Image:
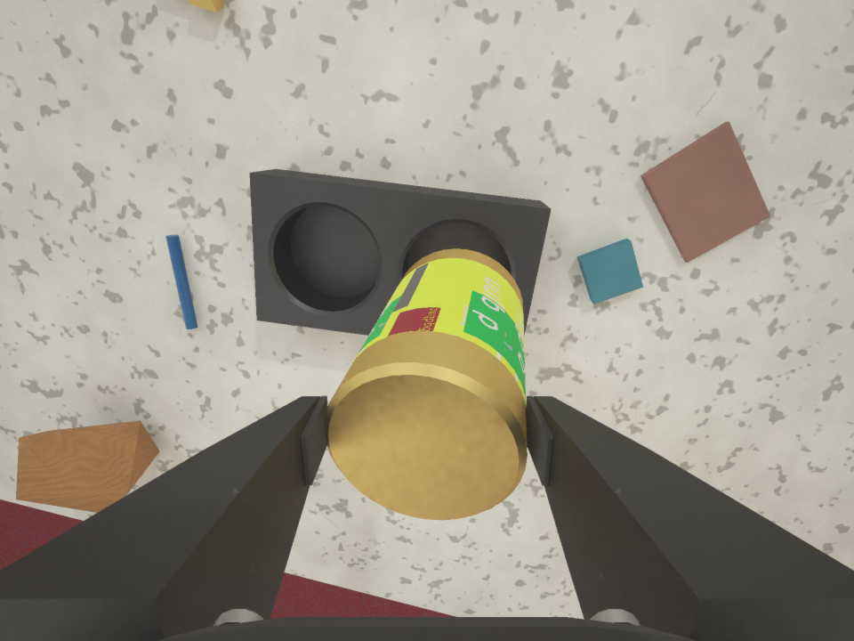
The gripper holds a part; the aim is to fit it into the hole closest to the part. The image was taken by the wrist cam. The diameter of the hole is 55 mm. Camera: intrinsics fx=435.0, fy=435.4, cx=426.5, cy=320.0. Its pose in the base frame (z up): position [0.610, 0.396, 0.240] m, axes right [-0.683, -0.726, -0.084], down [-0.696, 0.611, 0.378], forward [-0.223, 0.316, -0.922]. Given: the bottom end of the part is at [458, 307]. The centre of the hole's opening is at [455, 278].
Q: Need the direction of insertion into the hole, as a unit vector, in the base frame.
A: [0.00, 0.00, -1.00]
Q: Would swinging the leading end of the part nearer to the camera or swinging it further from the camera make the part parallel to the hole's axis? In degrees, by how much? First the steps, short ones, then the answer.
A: Leading end at [458, 307]
50 mm back along its center line: [440, 377]
If it were straight, that would be at [456, 364]
The difference has a component of 15.1 px further from the camera
At about 2.83 px/mm, that's 15.1 / 2.83 = 5.3 mm
Its tail end leans asin(5.3 / 50) = 6° that way, so its leading end points nearer to the camera
=> 6° further
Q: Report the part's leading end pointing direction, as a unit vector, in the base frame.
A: [0.01, -0.14, -0.99]
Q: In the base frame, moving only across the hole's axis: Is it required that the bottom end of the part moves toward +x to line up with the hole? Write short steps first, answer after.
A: Move to the right ≈ -2.1 mm, along [-0.71, -0.71, 0.00]
Move further from the camera ≈ -0.2 mm, along [-0.71, 0.71, 0.00]
x: -2.1 × -0.71 + -0.2 × -0.71 = 1.6 mm
=> Yes
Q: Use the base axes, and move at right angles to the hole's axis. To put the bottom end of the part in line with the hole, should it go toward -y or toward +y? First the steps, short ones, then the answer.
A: Move to the right ≈ -2.1 mm, along [-0.71, -0.71, 0.00]
Move further from the camera ≈ -0.2 mm, along [-0.71, 0.71, 0.00]
y: -2.1 × -0.71 + -0.2 × 0.71 = 1.3 mm
=> +y
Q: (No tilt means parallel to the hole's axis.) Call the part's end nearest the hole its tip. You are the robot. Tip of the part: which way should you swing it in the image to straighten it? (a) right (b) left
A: b
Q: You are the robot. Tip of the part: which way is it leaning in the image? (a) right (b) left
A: a
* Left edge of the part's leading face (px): [402, 301]
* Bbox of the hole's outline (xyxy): [401, 223, 511, 329]
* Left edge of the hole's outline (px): [401, 275]
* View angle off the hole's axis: 17°
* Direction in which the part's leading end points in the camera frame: [0.18, -0.47, 0.87]
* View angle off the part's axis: 27°
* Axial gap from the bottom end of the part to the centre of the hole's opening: 39.9 mm
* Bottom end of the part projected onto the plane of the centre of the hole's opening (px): [460, 279]
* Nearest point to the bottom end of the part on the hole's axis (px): [453, 306]
